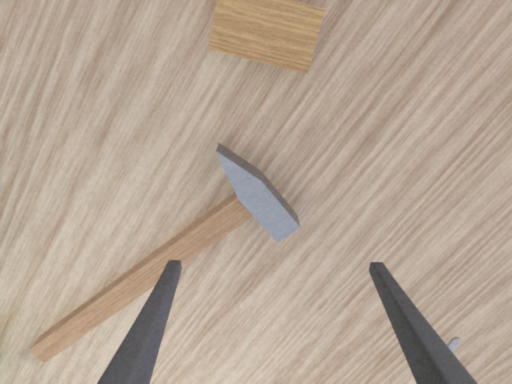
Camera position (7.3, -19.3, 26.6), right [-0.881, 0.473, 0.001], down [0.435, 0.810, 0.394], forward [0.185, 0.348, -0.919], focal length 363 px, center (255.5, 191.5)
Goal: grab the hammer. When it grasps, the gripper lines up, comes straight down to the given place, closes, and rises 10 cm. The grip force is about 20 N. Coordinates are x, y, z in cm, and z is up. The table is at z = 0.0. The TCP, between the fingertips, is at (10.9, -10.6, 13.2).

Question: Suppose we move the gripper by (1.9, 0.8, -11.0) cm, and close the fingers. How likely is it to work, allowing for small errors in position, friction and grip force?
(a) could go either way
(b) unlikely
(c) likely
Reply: a

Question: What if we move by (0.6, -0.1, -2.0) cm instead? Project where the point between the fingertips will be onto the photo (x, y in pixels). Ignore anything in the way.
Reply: (262, 244)

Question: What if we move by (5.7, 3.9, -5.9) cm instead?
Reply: (220, 291)

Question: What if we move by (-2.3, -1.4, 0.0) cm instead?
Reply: (310, 218)
